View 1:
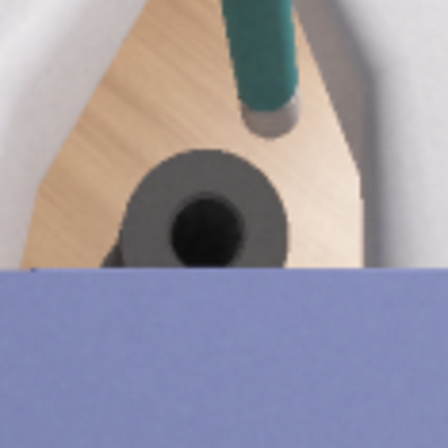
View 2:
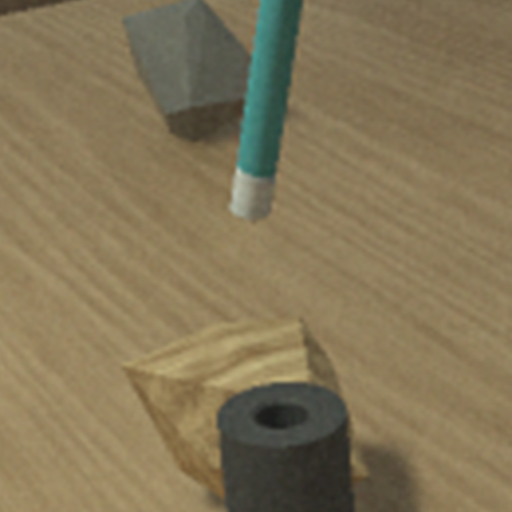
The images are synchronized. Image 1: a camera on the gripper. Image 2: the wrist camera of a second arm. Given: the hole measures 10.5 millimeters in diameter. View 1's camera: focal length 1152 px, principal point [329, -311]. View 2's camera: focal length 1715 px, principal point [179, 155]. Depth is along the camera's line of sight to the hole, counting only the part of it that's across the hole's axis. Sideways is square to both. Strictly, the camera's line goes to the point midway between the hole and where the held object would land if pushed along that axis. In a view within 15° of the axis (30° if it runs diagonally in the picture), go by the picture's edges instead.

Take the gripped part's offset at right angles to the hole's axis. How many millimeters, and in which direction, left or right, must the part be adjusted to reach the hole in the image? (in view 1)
1.5 mm, left
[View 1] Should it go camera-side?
Yes.
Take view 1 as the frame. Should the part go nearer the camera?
Yes
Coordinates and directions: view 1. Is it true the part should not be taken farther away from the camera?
Yes
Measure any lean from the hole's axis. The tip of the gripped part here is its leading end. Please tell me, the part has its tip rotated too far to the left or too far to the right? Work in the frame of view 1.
Too far to the right.
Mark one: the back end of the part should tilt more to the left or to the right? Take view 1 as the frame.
right
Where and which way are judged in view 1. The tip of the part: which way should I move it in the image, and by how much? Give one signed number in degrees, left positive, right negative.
12°
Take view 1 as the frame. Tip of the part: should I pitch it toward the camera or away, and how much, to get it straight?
Toward, 6°
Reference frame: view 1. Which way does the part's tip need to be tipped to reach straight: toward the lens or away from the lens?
Toward the lens, by 6°.
